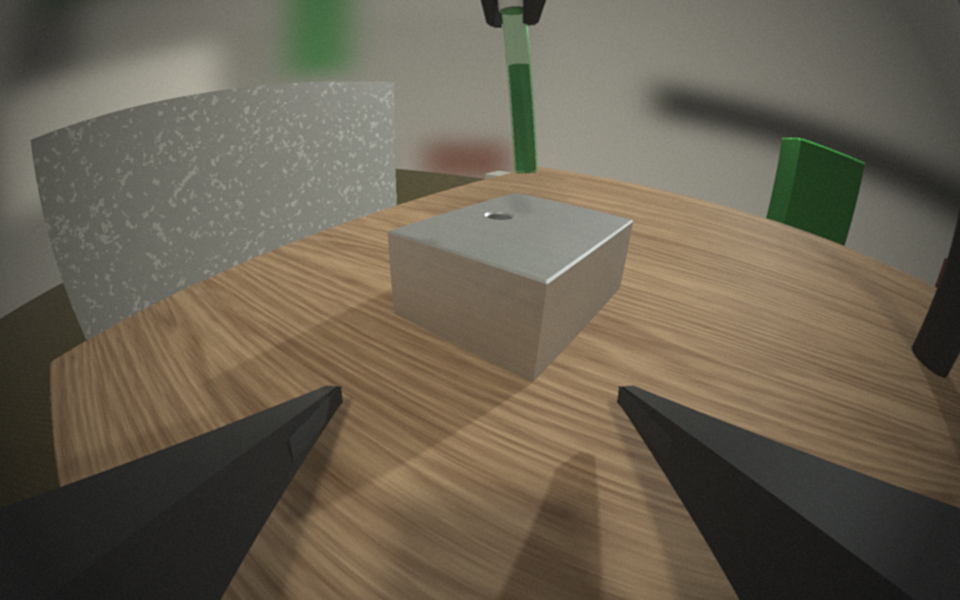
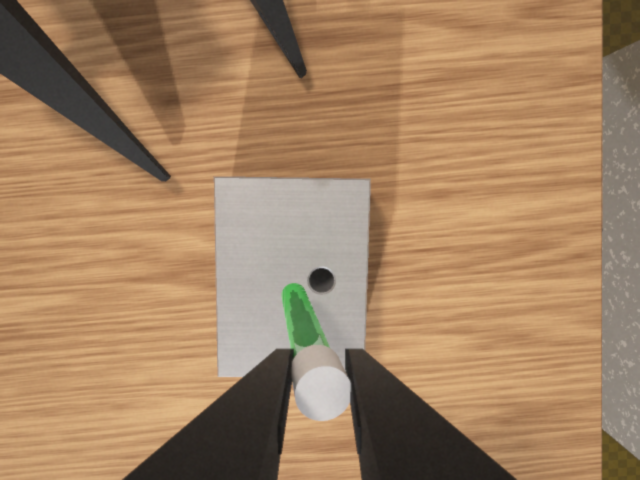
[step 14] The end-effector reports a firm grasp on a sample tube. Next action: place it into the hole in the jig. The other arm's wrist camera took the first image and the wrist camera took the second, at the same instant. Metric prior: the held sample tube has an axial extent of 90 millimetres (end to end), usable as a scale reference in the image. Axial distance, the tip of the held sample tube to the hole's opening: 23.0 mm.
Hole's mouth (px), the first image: [499, 215]
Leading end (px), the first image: [526, 172]
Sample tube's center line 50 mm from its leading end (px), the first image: [518, 64]
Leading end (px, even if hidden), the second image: [293, 294]
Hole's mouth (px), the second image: [321, 280]
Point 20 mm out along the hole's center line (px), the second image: [321, 290]
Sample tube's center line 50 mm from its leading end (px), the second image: [305, 333]
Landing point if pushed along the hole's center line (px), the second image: [296, 283]
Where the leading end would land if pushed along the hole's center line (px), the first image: [522, 220]
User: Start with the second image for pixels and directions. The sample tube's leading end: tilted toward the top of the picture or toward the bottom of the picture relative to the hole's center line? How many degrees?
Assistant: 0°
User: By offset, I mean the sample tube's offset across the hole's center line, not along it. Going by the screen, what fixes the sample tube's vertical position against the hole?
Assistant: Bring it higher
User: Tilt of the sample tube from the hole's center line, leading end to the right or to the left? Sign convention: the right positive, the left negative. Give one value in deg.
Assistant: -8
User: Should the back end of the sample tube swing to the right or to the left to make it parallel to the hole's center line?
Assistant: Left
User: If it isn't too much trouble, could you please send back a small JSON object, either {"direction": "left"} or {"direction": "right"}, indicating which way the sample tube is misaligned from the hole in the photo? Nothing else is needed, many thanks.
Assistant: {"direction": "left"}
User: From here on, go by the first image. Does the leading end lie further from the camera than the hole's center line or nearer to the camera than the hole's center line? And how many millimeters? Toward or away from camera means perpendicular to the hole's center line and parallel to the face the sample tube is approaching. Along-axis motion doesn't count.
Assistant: Nearer, 5.4 mm
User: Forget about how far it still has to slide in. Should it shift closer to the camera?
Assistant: No
